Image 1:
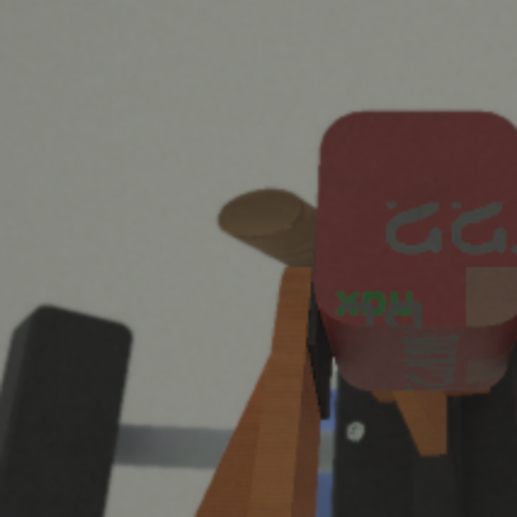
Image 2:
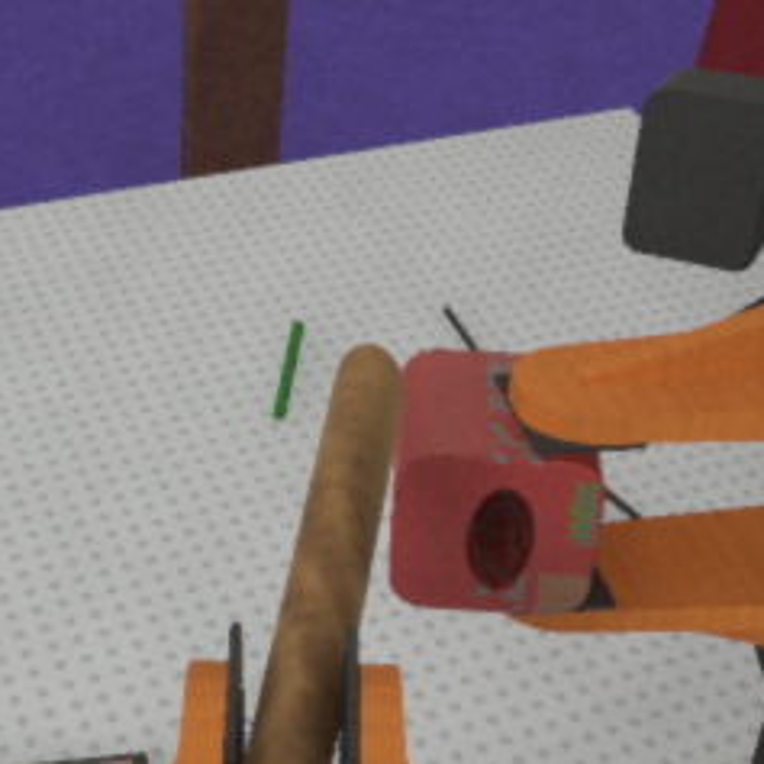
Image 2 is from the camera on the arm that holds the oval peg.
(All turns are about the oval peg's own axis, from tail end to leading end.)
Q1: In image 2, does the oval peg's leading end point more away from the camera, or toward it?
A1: Away
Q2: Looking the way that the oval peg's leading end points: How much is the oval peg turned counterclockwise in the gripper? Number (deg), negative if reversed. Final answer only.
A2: +2.3
